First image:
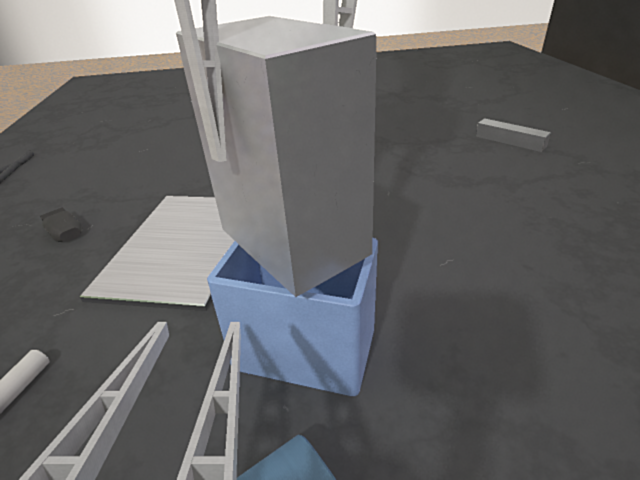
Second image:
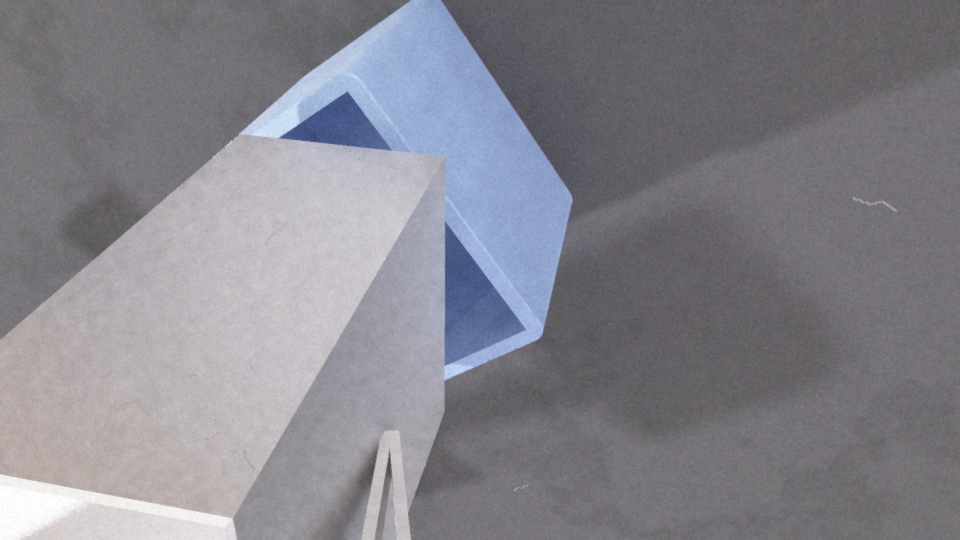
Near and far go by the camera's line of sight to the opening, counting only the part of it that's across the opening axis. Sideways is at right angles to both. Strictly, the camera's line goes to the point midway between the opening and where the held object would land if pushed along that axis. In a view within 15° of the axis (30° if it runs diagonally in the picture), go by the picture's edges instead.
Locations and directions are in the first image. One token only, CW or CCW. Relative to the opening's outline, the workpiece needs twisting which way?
CCW
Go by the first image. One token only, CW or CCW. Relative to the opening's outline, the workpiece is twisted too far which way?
CW
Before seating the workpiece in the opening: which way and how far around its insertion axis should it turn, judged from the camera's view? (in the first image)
counterclockwise 36°
